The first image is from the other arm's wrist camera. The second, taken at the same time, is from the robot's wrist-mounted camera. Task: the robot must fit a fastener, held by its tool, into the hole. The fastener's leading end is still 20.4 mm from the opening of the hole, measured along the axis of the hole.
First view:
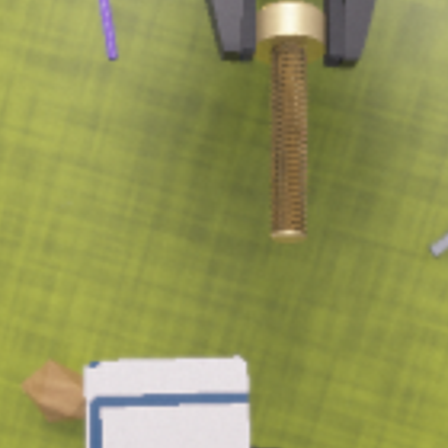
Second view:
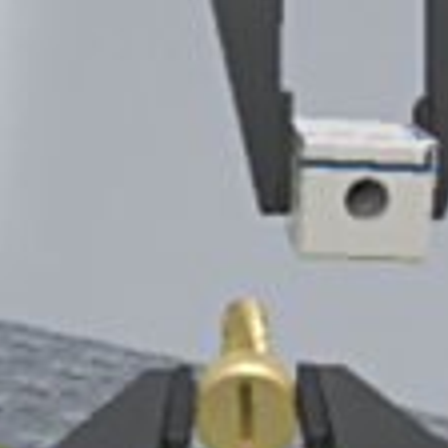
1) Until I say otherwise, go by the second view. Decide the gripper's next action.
Tilt the fastener's rear end 2° right, pivoting on its tip. Move the fastener 20 mm right and 12 mm toward the top of the picture. Then slide it straight in.
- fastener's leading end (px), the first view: (288, 238)
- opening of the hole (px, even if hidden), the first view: (167, 365)
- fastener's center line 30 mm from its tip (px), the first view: (289, 50)
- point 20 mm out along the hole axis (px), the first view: (162, 221)
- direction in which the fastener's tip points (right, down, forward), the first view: [-0.01, 1.00, -0.08]
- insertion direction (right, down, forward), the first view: [0.03, 1.00, -0.08]
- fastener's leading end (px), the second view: (244, 318)
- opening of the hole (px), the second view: (367, 199)
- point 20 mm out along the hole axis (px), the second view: (389, 228)
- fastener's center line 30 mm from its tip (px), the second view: (245, 398)
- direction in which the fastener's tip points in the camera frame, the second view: [-0.07, -0.30, 0.95]
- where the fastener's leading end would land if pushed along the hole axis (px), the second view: (237, 279)
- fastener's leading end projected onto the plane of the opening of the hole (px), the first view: (293, 370)
